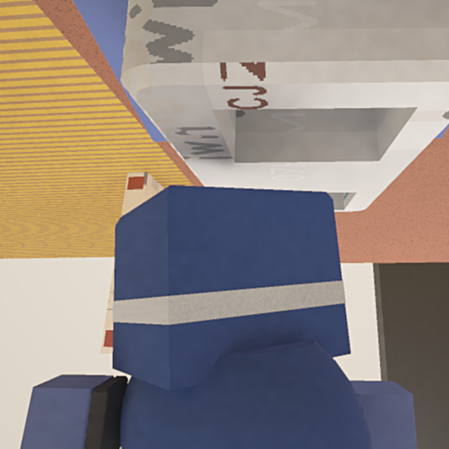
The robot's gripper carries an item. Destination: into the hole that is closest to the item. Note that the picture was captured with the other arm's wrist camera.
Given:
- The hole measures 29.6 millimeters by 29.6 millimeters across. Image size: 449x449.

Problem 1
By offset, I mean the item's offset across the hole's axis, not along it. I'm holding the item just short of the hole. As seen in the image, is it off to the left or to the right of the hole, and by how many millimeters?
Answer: To the left, 16 mm
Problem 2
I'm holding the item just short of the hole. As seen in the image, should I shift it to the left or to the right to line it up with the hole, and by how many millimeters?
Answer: To the right, 16 mm
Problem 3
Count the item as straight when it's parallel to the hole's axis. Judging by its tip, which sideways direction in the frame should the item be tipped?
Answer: Right
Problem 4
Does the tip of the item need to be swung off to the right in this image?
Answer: Yes.
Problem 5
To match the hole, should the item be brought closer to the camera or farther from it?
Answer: Closer
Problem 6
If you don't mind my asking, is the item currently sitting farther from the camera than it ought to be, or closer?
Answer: farther
